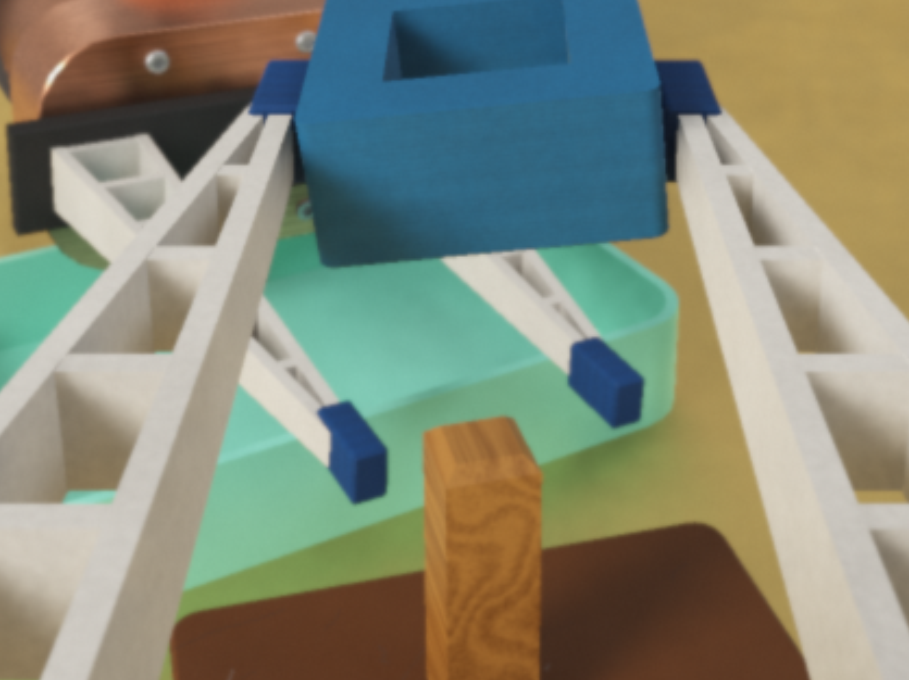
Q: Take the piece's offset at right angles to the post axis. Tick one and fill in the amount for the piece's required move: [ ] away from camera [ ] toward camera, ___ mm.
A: Away from camera, 16.6 mm
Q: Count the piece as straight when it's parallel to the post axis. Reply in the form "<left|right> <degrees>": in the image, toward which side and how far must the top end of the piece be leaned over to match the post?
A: right 6
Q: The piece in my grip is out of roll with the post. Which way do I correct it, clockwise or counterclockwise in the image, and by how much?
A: Counterclockwise, by 15°.
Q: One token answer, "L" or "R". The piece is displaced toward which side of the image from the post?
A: R
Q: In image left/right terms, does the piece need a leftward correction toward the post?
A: Yes
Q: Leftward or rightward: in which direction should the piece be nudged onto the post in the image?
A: Leftward
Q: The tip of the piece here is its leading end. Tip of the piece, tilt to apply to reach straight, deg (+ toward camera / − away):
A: 4°
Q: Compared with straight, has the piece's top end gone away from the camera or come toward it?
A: Toward
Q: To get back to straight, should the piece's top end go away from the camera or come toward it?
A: Away
